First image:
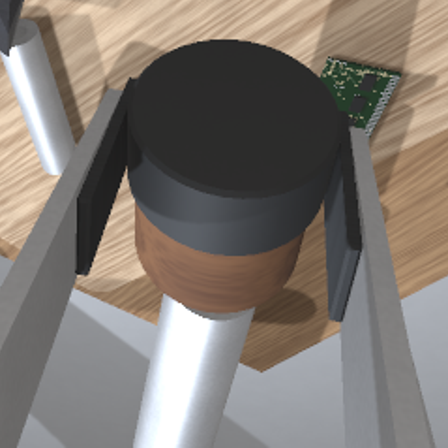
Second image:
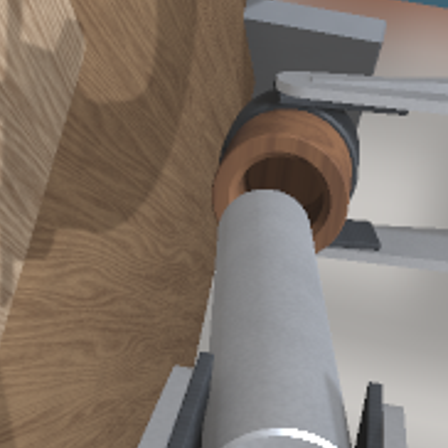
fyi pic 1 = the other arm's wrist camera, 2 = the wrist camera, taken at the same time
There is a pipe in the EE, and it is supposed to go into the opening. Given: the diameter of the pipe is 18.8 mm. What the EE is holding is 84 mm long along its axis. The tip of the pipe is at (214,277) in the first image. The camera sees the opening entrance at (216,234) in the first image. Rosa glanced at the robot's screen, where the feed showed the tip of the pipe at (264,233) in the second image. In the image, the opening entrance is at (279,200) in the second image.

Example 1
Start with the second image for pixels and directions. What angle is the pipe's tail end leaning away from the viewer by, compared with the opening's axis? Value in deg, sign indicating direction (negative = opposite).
-5
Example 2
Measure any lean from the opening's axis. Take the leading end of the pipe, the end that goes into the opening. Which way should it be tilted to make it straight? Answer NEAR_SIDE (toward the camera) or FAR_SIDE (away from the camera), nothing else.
NEAR_SIDE
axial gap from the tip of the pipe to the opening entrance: 16.2 mm
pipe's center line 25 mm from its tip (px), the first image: (195,353)
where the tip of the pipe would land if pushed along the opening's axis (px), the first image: (221,229)
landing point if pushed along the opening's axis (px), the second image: (273,202)
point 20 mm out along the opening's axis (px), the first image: (208,293)
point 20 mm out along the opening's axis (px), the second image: (268,238)
